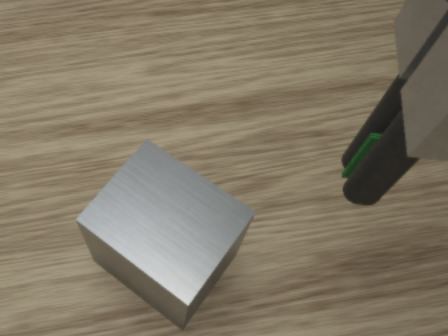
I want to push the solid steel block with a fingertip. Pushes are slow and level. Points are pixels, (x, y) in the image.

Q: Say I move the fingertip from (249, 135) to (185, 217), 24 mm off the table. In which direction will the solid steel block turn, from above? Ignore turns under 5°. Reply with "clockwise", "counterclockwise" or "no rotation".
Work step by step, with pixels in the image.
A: In the image, it goes mostly down.
The center of mass is at (165, 239).
The push's line passes through the center of mass.
Pushing down, through the center of mass, slides it with almost no turn.
Answer: no rotation
